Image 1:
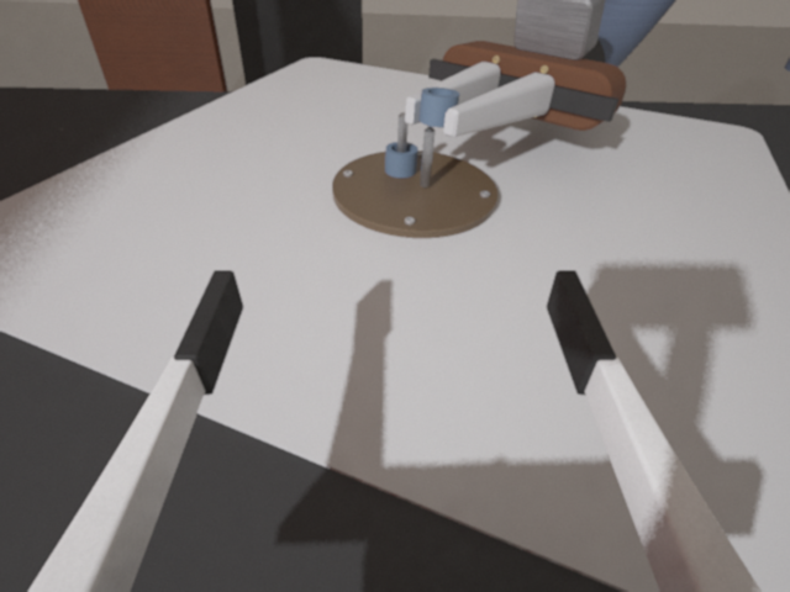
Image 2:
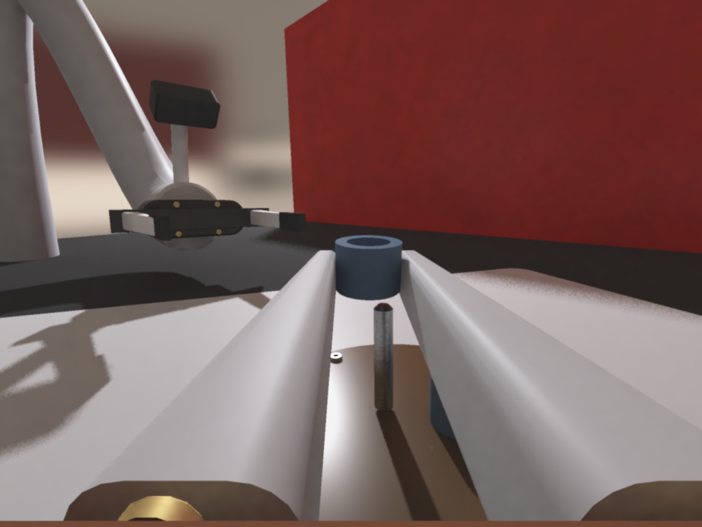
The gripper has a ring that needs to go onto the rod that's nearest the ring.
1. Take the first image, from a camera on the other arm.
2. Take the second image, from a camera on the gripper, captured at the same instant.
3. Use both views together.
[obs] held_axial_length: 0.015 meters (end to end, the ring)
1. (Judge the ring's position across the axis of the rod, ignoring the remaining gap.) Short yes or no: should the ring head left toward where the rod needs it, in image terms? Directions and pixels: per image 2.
No
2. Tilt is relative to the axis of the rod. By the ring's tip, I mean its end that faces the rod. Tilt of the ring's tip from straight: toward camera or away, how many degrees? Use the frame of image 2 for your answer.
Away, 3°
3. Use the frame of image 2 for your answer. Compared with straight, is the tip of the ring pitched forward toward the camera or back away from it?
The tip is pitched back away from the camera.
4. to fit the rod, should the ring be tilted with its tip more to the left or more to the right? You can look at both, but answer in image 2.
right
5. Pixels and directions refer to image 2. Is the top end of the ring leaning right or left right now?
Right
